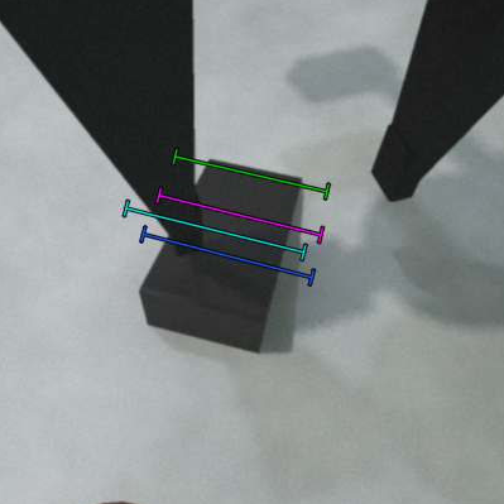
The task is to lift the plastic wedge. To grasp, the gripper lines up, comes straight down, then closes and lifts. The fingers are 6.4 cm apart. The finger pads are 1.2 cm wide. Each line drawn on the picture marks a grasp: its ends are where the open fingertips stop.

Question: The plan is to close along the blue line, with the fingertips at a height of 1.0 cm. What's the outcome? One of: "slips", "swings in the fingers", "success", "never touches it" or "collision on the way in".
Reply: success
